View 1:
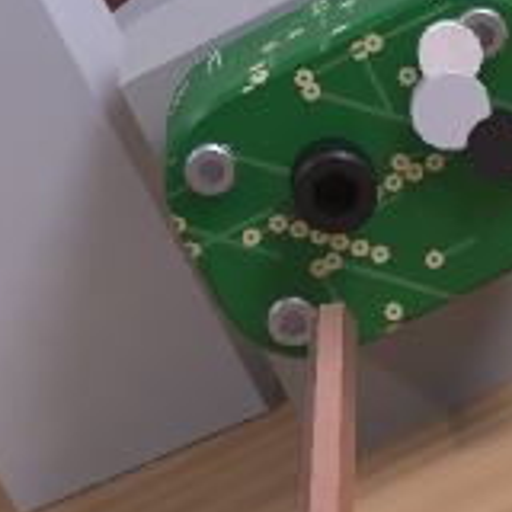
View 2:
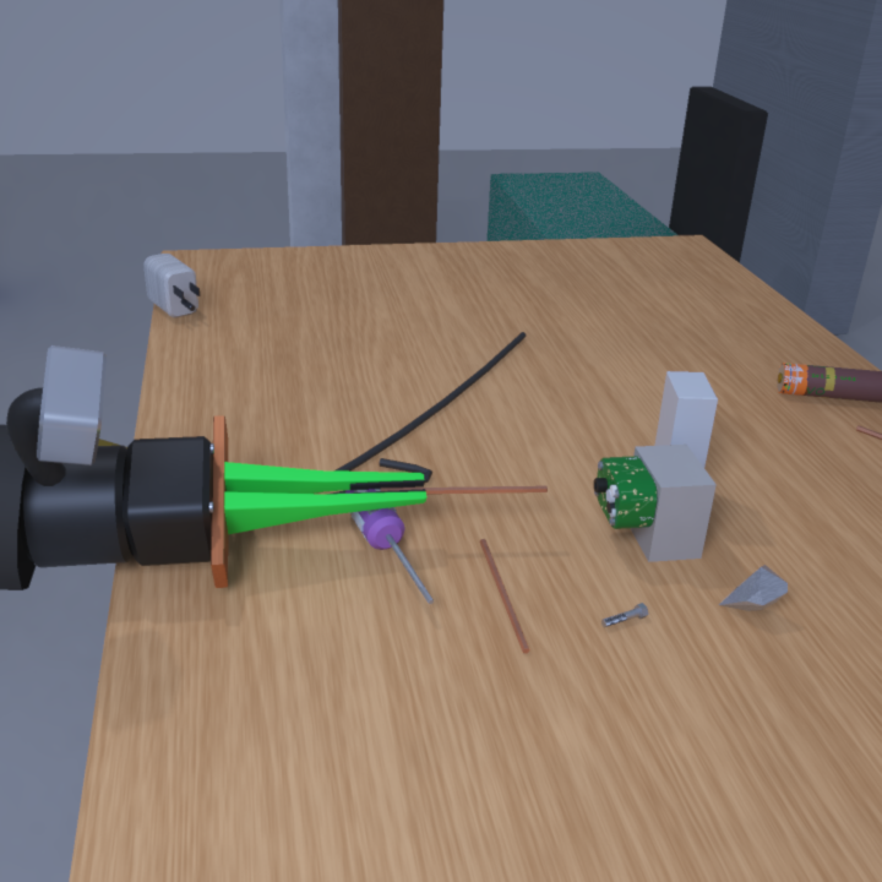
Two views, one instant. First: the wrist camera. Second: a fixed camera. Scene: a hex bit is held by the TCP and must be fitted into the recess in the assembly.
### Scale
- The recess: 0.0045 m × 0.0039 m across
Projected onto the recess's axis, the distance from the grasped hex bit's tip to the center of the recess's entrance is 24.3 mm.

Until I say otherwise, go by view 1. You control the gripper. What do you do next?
Tilt the hex bit's tail end 4 degrees right, pivoting on its tip. Turn it 22 degrees counterclockwise, as seen from its tail end. Shift the hex bit 1.9 mm right and 3.1 mm to the near side. Then slide it straight in.
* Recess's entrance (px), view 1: (335, 194)
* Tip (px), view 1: (333, 320)
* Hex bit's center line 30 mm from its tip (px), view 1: (327, 474)
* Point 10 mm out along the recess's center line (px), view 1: (341, 227)
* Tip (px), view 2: (547, 489)
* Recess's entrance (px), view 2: (595, 485)
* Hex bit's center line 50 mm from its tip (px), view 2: (448, 490)
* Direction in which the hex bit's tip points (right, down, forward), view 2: [1.00, -0.01, 0.09]
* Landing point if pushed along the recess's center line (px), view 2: (593, 486)
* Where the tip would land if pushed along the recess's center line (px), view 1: (319, 231)
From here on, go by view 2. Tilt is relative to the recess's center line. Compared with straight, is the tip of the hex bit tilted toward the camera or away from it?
The tip is tilted 3° toward the camera.
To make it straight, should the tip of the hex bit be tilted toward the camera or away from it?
The tip should be tilted 3° away from the camera.
